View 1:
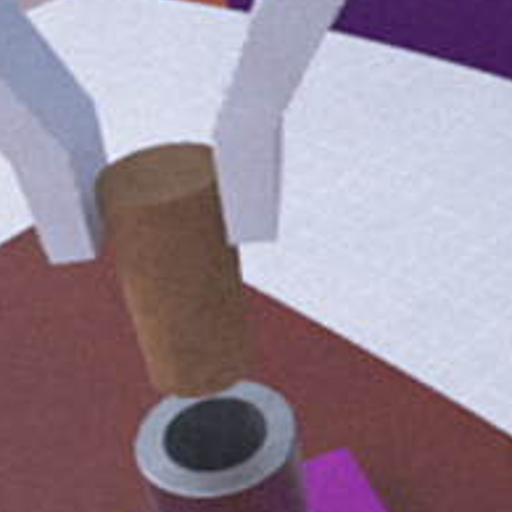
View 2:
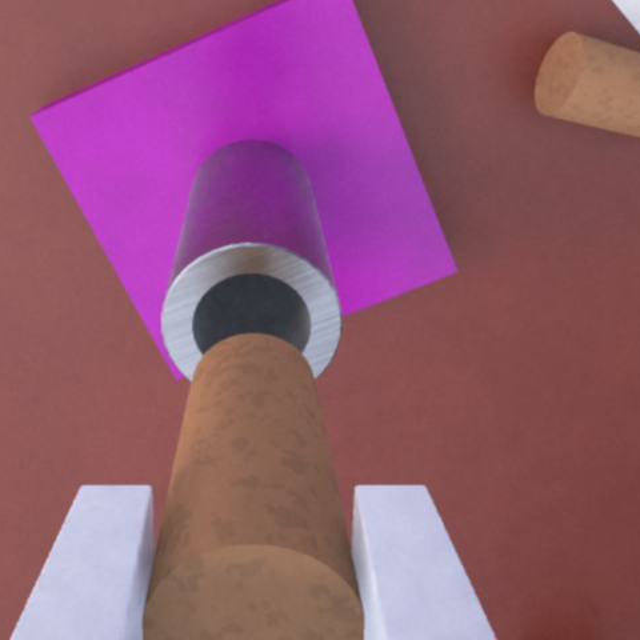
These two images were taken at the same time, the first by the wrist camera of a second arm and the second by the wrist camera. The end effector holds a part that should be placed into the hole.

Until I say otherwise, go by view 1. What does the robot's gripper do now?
It's lined up and straight, so slide it straight in.
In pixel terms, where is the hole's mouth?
[214, 433]
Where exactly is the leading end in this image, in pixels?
[200, 364]
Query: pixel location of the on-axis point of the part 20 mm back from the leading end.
[183, 283]
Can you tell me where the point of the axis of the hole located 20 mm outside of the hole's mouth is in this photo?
[198, 363]
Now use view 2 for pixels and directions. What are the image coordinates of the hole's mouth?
[251, 326]
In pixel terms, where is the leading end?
[253, 388]
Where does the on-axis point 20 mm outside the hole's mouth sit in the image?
[251, 391]
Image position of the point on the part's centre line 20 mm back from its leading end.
[253, 474]
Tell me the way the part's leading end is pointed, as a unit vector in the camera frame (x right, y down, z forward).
[0.00, -0.27, 0.96]
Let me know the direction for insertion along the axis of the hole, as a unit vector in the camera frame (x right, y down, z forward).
[0.00, -0.30, 0.95]
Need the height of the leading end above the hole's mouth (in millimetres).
19.4
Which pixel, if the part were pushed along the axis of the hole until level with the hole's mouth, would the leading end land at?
[253, 326]
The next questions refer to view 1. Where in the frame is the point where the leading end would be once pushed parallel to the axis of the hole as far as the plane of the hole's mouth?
[216, 432]
